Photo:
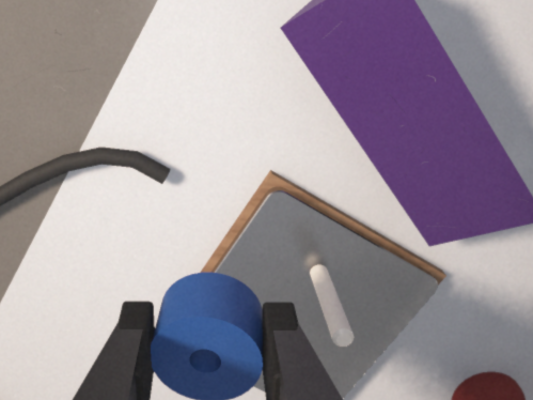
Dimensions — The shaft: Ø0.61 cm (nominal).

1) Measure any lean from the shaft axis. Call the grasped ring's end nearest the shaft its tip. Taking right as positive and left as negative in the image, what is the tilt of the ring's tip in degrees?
7°
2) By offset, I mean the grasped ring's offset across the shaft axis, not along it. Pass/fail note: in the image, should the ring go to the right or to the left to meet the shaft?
To the right
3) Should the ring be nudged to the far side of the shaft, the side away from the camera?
Yes
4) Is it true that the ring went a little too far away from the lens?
No
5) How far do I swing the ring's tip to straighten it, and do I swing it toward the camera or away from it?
6°, away from the camera
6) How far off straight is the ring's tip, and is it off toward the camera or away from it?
6°, toward the camera
